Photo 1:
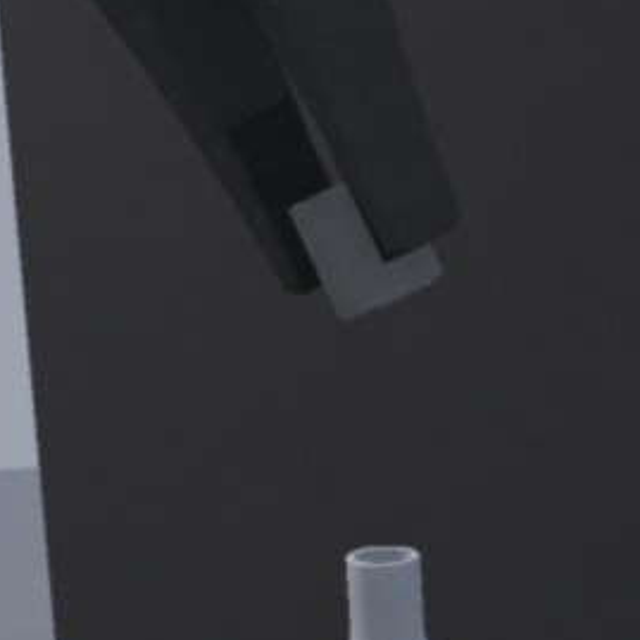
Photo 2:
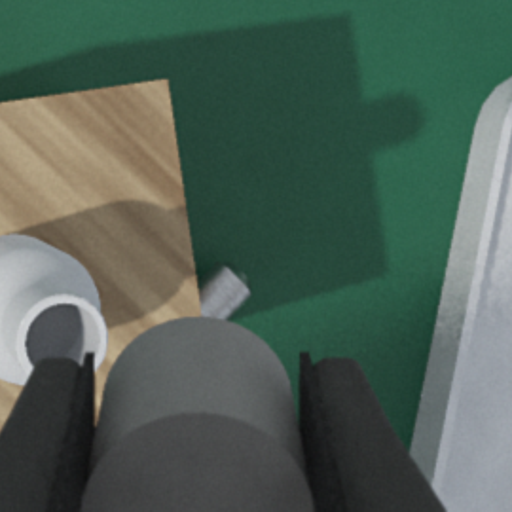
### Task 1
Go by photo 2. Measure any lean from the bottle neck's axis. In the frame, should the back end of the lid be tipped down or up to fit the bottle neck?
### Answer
up
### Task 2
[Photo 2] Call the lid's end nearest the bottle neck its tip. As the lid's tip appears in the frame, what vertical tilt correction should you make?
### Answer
Tip tilted down
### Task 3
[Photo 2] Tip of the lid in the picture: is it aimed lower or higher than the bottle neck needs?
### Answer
higher
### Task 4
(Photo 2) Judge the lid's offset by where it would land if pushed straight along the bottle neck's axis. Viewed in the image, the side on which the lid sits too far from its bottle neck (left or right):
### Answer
Right
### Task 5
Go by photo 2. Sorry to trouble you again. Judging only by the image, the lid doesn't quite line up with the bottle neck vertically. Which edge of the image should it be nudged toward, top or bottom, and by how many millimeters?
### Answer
Bottom, 1.0 mm
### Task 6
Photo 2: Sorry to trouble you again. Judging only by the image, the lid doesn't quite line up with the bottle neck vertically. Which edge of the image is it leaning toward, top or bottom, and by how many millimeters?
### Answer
Top, 1.0 mm
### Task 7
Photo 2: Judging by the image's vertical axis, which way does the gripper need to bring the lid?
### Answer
Down
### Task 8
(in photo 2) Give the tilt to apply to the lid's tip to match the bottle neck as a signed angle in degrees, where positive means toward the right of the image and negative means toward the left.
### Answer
-17°
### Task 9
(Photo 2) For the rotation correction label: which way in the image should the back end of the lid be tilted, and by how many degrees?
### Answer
Right, 17°
